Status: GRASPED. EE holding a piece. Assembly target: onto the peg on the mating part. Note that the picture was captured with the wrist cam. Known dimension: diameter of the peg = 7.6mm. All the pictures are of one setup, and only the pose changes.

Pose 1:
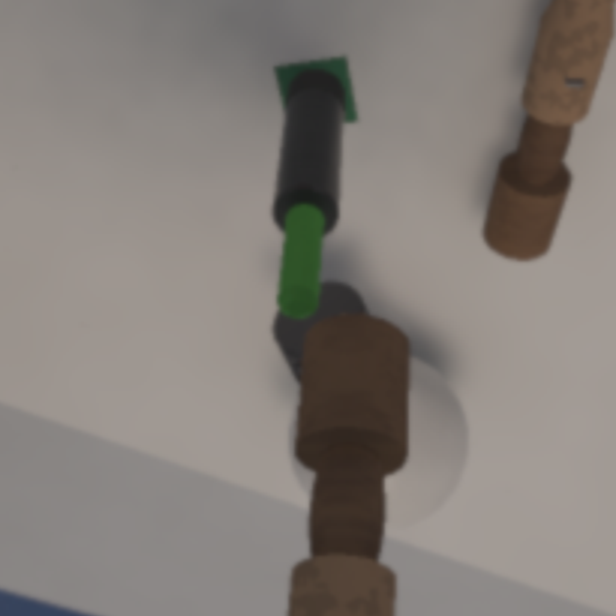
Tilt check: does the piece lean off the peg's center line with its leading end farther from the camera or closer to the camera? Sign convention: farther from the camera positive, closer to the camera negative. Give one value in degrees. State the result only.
-14
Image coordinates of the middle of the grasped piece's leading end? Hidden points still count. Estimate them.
(357, 344)
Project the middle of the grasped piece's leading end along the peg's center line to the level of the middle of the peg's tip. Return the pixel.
(357, 310)

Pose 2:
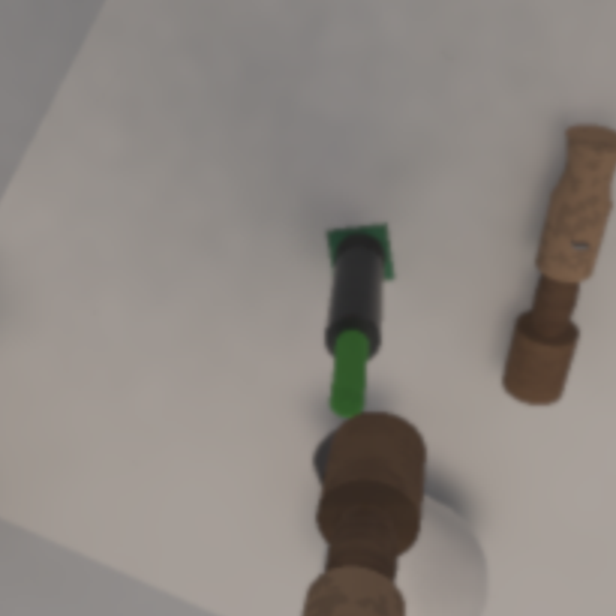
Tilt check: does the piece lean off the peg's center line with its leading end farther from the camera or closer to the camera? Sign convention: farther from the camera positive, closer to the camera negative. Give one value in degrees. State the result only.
0
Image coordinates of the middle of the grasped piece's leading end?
(378, 450)
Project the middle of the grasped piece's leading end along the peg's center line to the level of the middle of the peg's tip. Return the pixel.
(380, 398)

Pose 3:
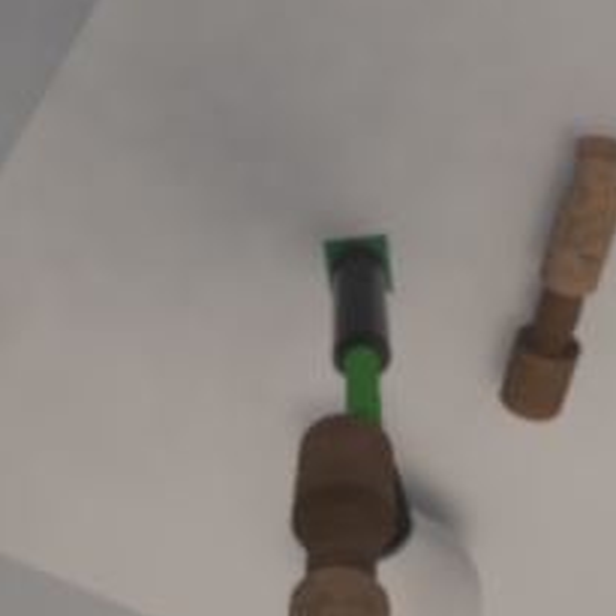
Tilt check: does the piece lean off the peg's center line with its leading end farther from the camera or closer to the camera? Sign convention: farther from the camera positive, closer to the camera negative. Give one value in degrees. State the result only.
0
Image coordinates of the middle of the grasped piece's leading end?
(345, 452)
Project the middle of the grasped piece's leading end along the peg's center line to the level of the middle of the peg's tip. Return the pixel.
(345, 426)

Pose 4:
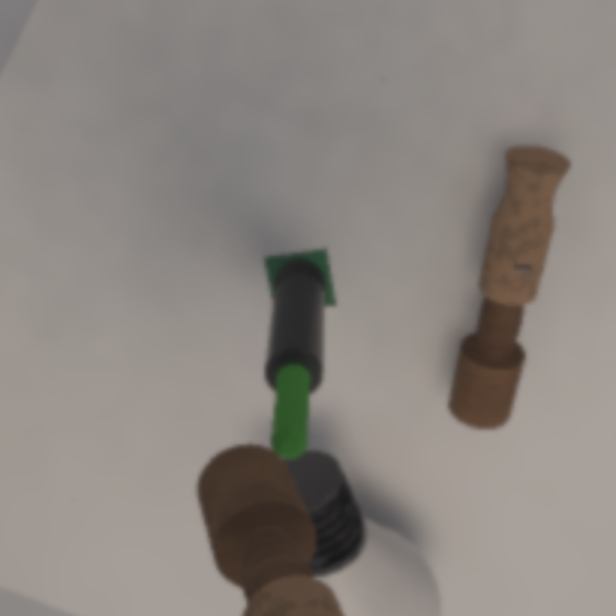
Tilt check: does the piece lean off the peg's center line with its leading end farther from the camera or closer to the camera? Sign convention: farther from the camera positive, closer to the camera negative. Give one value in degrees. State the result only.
8
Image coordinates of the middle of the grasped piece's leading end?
(243, 485)
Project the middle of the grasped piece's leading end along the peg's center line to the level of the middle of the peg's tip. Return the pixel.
(247, 454)

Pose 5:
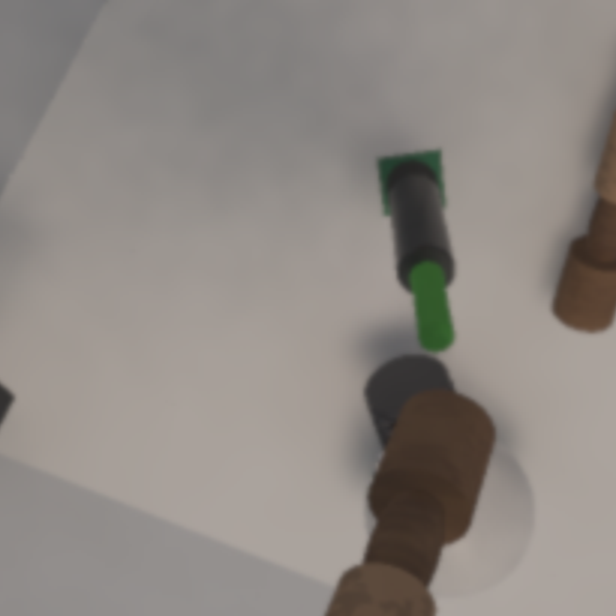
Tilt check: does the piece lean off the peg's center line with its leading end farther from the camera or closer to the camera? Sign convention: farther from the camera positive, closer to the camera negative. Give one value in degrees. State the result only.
0
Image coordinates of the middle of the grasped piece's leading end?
(447, 427)
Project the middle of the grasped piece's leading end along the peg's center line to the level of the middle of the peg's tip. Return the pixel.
(436, 354)
